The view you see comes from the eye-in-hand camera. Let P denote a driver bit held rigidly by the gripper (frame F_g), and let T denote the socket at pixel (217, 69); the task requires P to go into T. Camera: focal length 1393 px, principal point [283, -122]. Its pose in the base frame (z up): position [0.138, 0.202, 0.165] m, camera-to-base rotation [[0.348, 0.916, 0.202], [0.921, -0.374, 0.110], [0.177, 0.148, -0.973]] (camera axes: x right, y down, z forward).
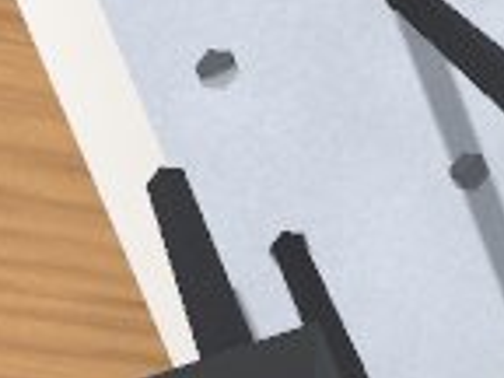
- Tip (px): [168, 186]
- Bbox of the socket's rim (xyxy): [195, 49, 238, 89]
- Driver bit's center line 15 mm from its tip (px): [191, 250]
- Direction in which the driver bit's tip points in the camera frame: [-0.19, -0.10, 0.98]
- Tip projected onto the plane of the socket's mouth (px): [144, 96]
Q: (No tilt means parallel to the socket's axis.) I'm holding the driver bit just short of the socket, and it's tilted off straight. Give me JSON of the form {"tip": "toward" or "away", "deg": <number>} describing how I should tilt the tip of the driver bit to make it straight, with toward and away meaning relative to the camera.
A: {"tip": "toward", "deg": 2}
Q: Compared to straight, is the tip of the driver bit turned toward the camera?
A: No
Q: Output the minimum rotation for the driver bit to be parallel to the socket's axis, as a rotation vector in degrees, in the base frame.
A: [2, 2, 0]
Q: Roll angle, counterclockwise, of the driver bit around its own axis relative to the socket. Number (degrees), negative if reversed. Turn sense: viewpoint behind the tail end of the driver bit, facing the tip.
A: 0
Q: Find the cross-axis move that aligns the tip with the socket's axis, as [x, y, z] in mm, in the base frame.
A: [0.4, 7.9, 0.0]
